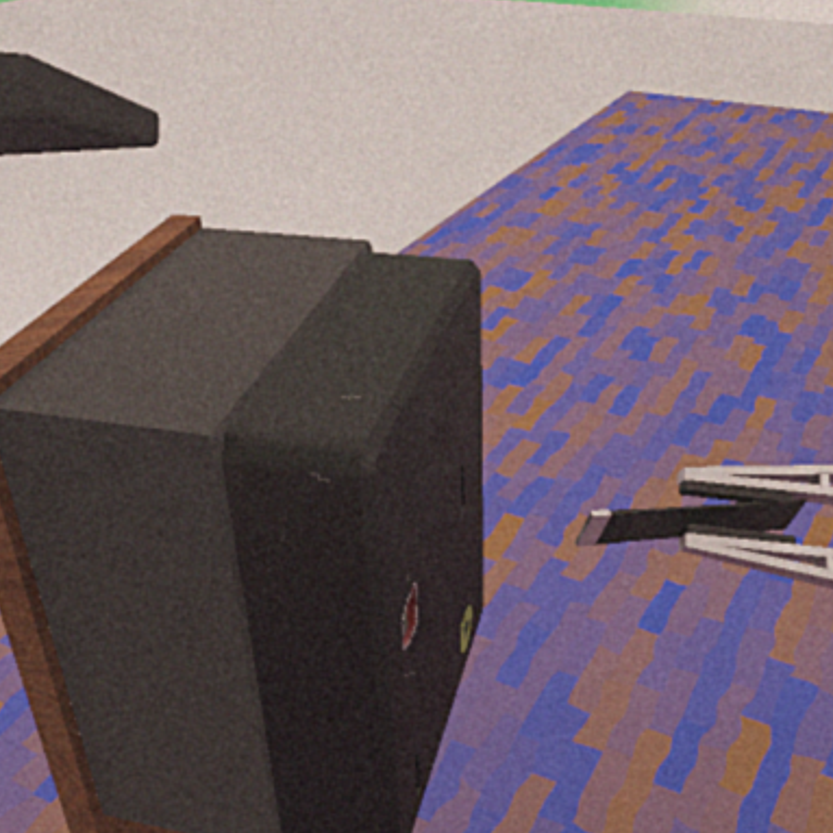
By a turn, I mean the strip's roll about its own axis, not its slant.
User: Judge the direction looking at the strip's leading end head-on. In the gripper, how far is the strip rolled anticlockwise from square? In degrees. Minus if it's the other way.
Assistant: 25
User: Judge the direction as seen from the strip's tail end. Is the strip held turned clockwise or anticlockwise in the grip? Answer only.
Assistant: clockwise
